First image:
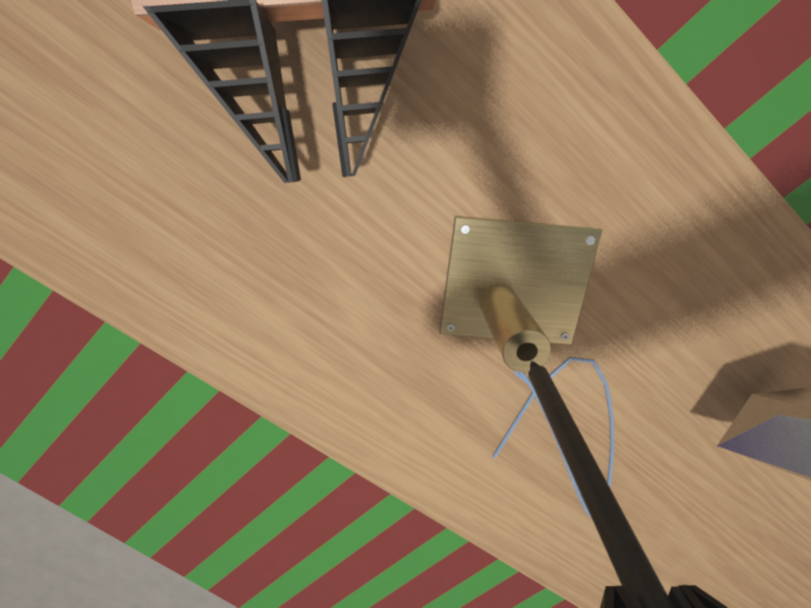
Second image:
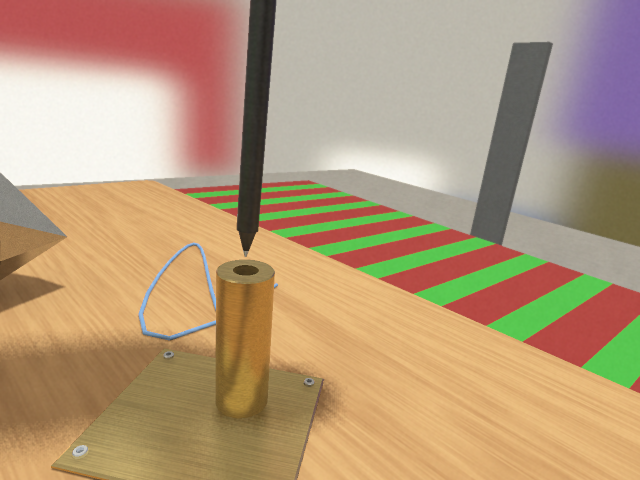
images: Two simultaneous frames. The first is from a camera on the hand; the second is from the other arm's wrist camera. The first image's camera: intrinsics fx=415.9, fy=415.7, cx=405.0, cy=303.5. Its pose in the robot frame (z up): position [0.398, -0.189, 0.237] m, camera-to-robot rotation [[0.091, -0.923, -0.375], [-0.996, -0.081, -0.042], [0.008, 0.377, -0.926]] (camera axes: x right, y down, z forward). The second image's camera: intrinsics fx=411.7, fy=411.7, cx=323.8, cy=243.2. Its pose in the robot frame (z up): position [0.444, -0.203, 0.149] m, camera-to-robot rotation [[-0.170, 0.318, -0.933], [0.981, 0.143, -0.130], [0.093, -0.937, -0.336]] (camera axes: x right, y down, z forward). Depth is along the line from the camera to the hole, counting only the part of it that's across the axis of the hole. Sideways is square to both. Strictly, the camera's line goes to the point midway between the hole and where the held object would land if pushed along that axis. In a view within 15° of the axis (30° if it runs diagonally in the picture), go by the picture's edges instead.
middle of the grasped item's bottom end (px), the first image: [531, 360]
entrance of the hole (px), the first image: [527, 352]
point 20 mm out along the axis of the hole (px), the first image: [542, 379]
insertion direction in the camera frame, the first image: [-0.01, -0.38, 0.93]
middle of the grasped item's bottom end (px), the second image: [245, 256]
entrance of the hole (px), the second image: [245, 270]
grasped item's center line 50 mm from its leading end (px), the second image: [256, 99]
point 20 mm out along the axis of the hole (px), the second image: [247, 212]
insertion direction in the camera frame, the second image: [-0.09, 0.94, 0.34]
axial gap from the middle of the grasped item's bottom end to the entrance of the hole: 4.3 mm
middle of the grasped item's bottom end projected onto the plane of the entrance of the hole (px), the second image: [245, 268]
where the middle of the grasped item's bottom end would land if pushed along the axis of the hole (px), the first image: [528, 355]
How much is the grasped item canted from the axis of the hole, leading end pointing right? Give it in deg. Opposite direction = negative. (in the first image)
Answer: 2
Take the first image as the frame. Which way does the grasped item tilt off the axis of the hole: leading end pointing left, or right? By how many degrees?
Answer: right, 2°
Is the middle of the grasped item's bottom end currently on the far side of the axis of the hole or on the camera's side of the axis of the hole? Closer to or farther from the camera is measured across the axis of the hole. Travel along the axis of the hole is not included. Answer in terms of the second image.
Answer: far side
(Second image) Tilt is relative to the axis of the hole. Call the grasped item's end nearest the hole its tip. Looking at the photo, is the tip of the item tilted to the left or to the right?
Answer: To the left.
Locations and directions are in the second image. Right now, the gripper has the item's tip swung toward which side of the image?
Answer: Left
